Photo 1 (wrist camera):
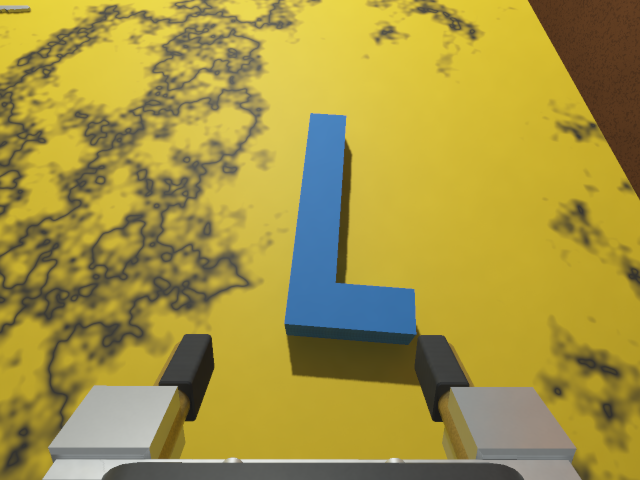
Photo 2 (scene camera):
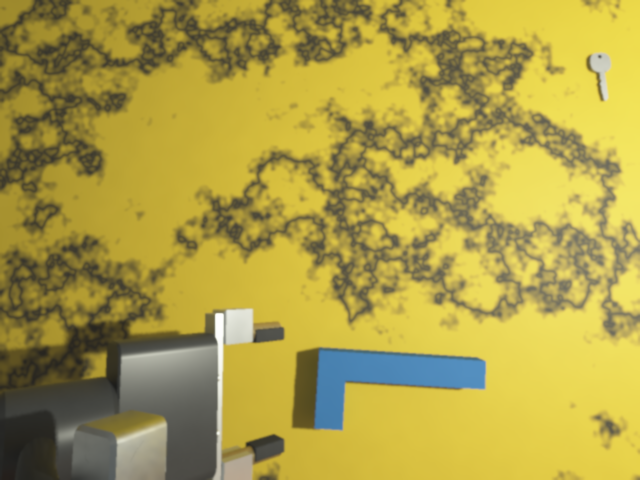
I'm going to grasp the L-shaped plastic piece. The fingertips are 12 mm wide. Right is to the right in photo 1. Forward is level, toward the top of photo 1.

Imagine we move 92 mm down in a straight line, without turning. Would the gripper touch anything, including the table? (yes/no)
yes
